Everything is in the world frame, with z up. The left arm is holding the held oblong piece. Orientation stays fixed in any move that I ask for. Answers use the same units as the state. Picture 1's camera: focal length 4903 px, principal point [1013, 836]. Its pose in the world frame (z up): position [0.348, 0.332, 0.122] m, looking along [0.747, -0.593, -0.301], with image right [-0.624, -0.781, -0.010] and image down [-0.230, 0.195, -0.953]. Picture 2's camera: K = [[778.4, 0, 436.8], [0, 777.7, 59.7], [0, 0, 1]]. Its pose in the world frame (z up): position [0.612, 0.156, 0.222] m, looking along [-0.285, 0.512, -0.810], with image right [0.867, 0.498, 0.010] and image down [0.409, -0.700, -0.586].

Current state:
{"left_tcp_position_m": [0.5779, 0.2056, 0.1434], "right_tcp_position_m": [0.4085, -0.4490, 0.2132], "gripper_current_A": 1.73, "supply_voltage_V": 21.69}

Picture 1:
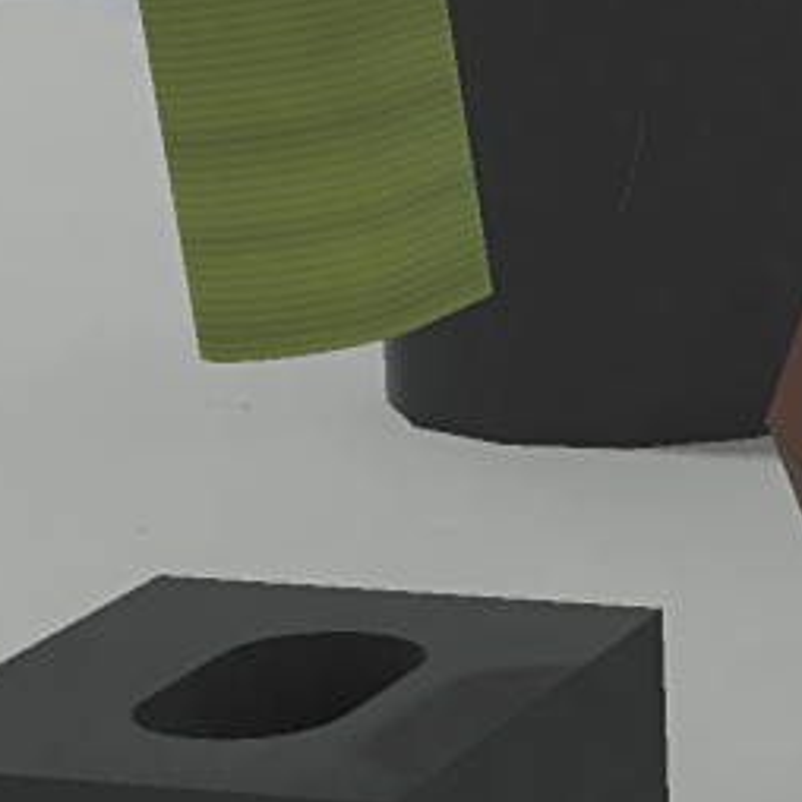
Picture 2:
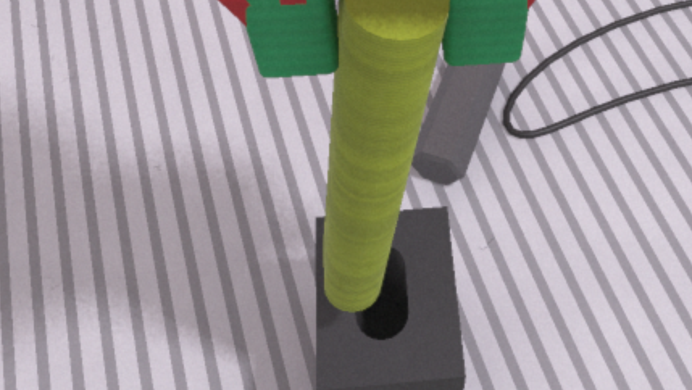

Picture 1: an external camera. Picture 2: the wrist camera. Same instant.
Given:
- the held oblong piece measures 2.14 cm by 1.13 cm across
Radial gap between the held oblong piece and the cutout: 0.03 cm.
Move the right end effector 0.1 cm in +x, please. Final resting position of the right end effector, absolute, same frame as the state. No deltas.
[0.4095, -0.4490, 0.2132]

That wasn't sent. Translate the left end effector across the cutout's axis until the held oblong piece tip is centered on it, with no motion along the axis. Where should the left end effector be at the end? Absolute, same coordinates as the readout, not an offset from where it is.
[0.5819, 0.2085, 0.1434]
